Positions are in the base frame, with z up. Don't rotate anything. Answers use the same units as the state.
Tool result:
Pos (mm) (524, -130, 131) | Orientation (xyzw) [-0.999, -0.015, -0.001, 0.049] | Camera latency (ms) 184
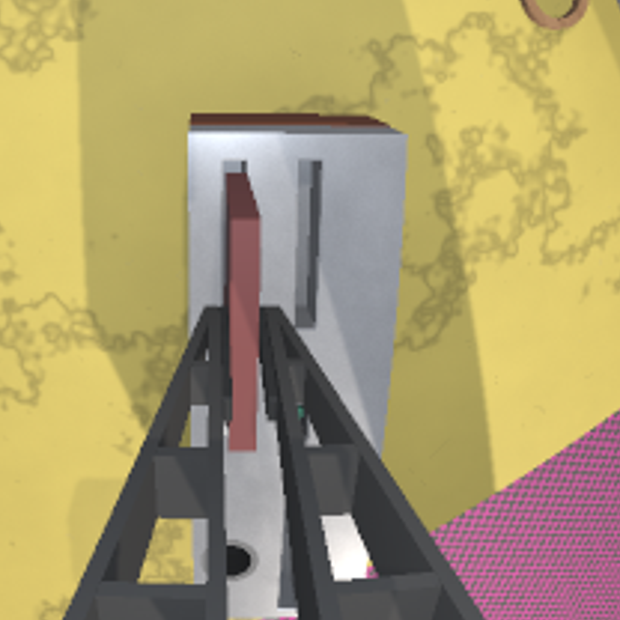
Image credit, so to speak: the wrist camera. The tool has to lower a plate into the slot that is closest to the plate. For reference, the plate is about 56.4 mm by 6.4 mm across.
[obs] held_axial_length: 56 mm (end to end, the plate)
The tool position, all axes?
(524, -130, 131)
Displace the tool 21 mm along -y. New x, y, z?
(524, -151, 131)
